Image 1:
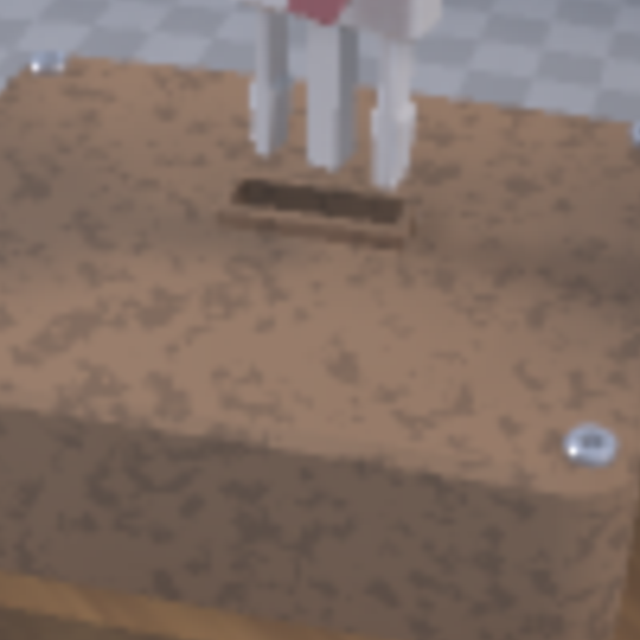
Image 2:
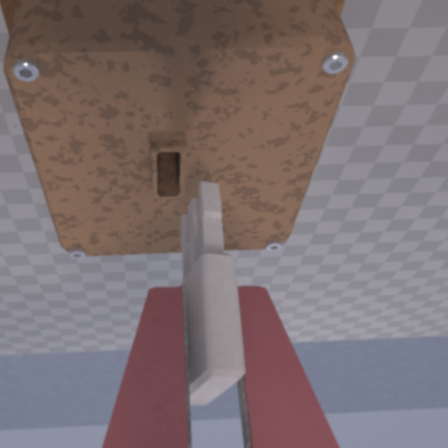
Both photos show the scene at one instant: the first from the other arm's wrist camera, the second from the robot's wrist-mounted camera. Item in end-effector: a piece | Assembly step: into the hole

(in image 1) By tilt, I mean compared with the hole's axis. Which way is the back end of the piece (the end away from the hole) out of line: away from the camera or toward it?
Away from the camera
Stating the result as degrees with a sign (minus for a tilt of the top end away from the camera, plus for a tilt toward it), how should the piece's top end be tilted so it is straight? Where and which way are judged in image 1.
+2°
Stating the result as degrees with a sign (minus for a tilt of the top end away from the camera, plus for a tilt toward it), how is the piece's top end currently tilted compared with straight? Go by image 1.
-2°
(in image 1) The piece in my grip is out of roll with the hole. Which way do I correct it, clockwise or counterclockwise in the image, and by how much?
Counterclockwise, by 15°.
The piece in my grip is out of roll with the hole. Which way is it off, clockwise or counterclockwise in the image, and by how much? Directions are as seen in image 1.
Clockwise, by 15°.
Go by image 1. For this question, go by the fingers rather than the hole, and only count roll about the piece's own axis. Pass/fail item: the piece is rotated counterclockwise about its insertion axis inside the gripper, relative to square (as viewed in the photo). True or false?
False
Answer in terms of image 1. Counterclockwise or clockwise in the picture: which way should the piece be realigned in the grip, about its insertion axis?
counterclockwise
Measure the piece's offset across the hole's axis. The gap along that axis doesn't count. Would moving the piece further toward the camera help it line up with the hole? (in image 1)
No
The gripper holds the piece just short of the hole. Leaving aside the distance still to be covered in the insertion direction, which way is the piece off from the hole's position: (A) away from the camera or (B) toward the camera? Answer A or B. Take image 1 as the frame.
B
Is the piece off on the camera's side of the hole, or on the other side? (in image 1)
the camera's side
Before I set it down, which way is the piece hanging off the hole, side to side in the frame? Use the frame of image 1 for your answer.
Right
